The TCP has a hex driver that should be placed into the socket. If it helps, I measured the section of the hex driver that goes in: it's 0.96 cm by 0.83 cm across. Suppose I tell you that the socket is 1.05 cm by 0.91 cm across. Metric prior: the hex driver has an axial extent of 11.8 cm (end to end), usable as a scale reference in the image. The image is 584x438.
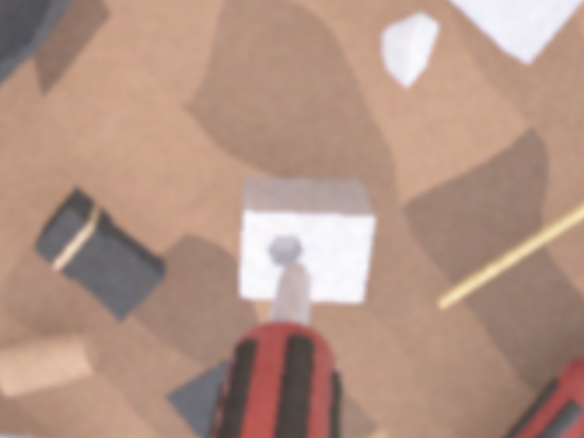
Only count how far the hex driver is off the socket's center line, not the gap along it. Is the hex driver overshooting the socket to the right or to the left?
right
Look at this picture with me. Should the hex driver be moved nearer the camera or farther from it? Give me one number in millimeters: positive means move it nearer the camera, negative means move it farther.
-4 mm
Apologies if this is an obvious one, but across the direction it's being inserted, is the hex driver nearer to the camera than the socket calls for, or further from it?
nearer
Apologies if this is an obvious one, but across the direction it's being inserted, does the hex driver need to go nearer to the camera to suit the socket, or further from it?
further
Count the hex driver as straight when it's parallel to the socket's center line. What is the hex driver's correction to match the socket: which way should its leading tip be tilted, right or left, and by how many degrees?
Left, 6 degrees
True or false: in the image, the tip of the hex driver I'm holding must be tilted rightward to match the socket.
False
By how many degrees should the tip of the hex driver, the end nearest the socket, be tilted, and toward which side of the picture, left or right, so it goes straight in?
6° to the left
